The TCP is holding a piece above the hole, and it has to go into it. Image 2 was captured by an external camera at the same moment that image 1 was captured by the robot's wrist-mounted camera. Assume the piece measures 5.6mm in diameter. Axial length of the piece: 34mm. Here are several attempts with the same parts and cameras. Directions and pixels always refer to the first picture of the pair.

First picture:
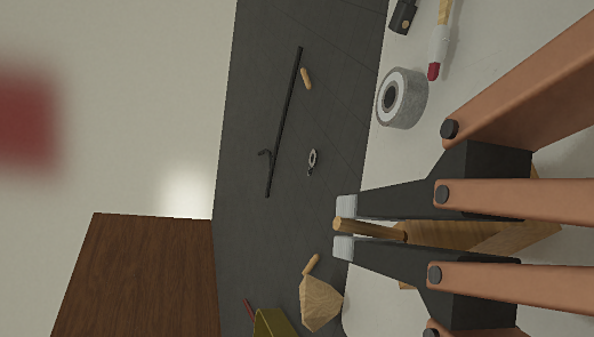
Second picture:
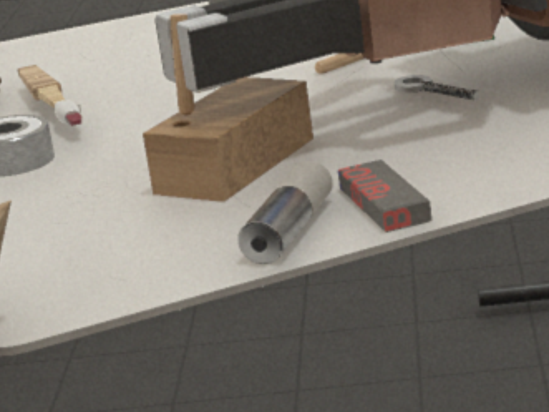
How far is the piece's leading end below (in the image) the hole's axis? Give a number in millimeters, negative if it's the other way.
-0.6

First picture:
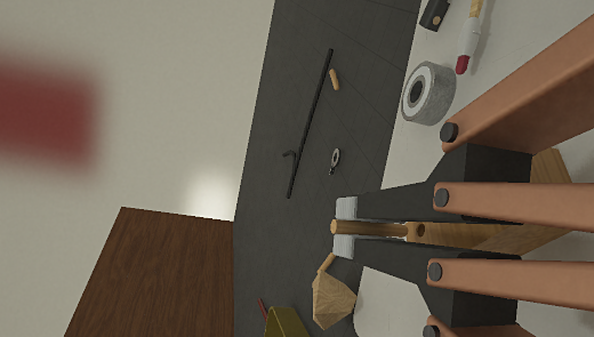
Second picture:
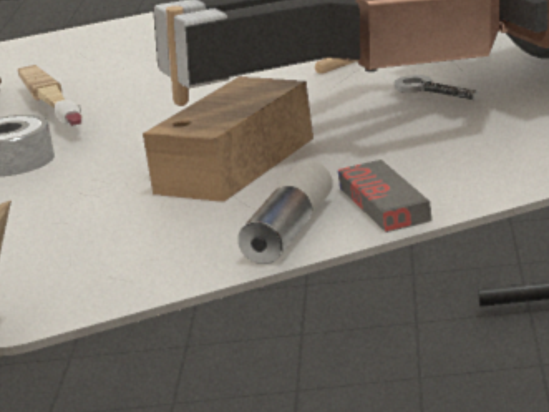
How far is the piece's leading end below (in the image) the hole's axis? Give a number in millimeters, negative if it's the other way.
1.3

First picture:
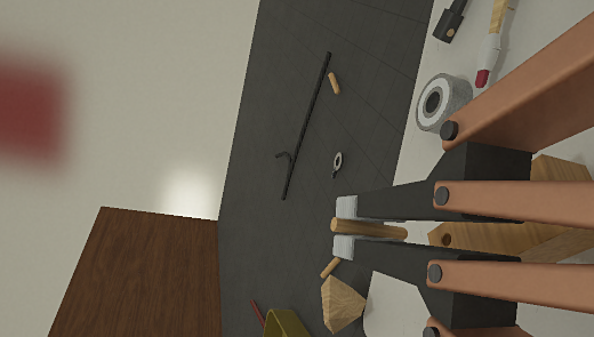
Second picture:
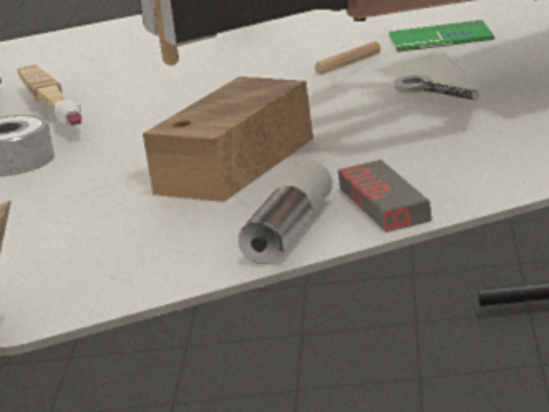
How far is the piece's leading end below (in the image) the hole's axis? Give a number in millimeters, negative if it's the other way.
0.0

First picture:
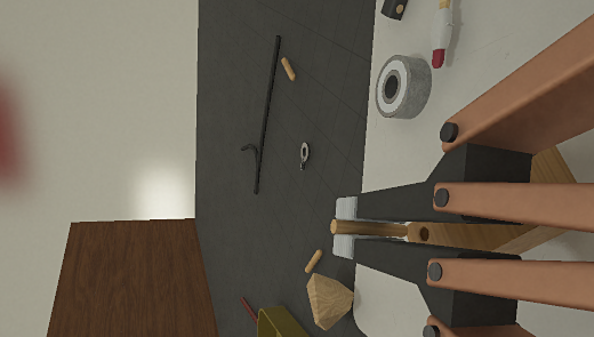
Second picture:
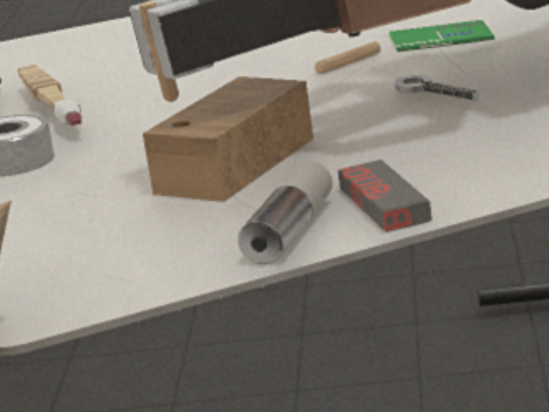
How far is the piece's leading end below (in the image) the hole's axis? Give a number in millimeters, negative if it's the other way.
-1.7

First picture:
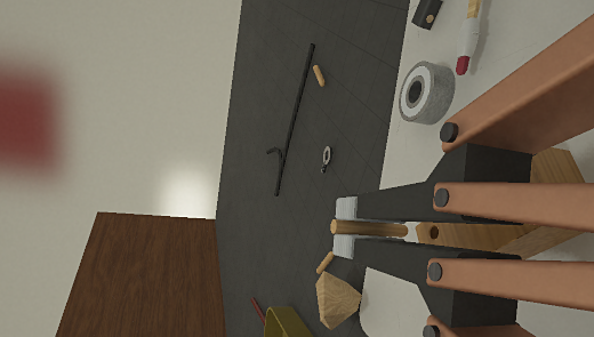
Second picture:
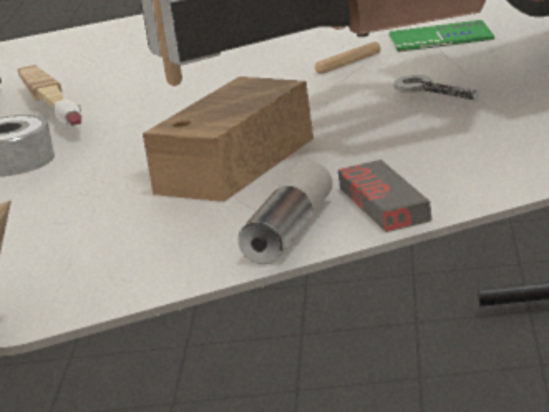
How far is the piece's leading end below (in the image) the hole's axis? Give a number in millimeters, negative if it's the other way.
0.0

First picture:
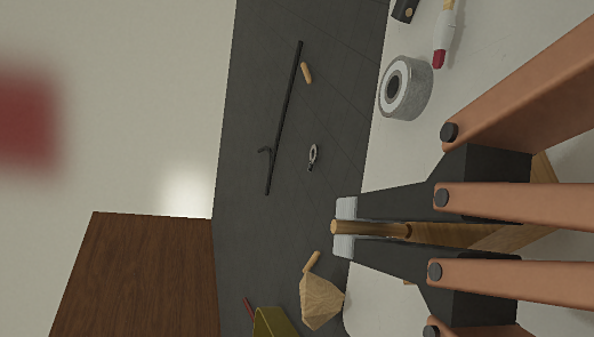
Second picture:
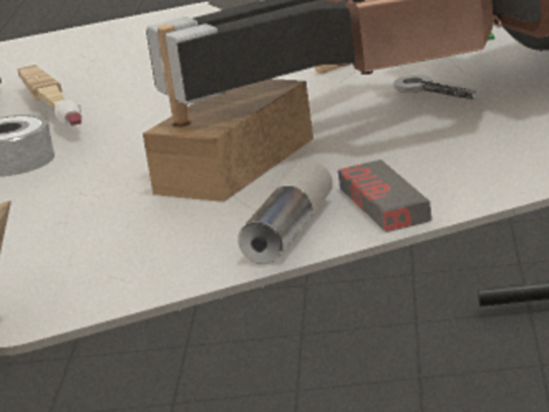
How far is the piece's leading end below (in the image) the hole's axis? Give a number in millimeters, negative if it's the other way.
0.0
